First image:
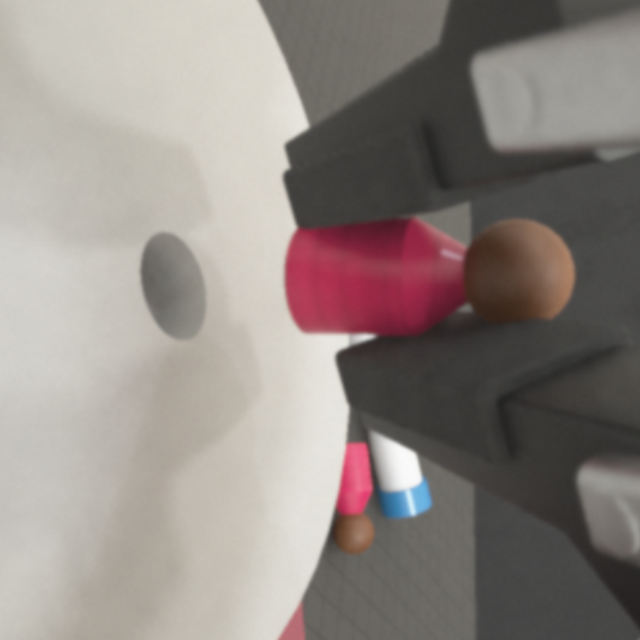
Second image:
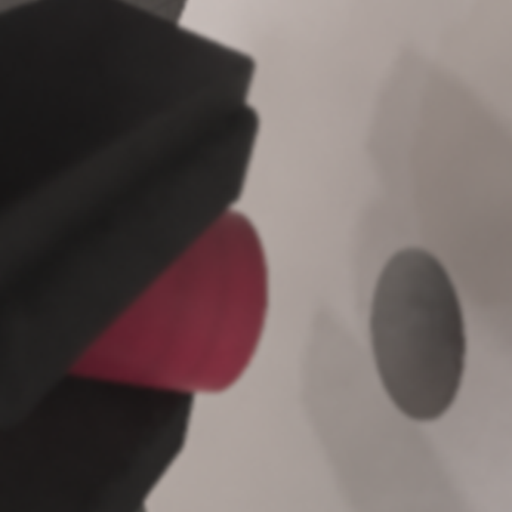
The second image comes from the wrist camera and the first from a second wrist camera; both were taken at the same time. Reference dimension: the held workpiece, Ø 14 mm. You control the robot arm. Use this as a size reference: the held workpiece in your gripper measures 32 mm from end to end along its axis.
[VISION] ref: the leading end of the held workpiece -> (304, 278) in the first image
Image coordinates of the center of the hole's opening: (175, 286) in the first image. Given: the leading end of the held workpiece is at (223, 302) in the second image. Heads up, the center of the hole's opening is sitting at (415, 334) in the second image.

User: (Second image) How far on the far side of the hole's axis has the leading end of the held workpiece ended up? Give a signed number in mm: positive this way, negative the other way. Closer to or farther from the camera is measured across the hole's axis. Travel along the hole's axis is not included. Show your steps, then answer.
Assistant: The second image: leading end at (223, 302), hole at (415, 334)
The first image: leading end at (304, 278), hole at (175, 286)
Let g be the gap along the axis, d the offset away from the second image's camera, and s the offset downward in the second image
s ≈ -3.1 mm
In the second image it looks 14.4 mm out along the axis: 0.85 g + 0.53 d + 0.01 s = 14.4
In the first image it looks 2.9 mm across the axis (down is positive): -0.67 d - 0.74 s = 2.9
Solving: g = 17.5 mm, d = -0.9 mm
Answer: -0.9
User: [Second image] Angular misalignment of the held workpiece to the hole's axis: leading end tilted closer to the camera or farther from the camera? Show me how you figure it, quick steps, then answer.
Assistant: If it were straight, the held workpiece would be seen about 66° from end-on
It's seen about 60° from end-on
Its tail end leans 66 - 60 = 6° closer to the camera, so its leading end points farther from the camera
Answer: farther
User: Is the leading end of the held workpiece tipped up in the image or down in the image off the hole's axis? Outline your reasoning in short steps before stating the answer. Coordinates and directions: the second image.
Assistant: Leading end at (223, 302)
10 mm back along its center line: (105, 279)
If it were straight, that would be at (98, 302)
The difference has a component of 23.3 px up in the image
At about 14.13 px/mm, that's 23.3 / 14.13 = 1.6 mm
Its tail end leans asin(1.6 / 10) = 9° that way, so its leading end points down in the image
Answer: down
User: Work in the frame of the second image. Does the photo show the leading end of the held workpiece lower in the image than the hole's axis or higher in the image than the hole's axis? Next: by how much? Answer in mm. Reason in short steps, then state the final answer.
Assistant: Leading end at (223, 302), hole at (415, 334)
Gap along the axis ≈ 17.7 mm
Pushed straight in, it lands at (418, 297)
Its miss has a component of 37.1 px up in the image
Scale that way ≈ 12.05 px/mm
Offset = 37.1 / 12.05 = 3.1 mm
Answer: higher, 3.1 mm
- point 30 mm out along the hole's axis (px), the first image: (387, 233)
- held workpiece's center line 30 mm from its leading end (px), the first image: (554, 274)
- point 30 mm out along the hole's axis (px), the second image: (67, 346)
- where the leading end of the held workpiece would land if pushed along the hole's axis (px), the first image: (186, 305)
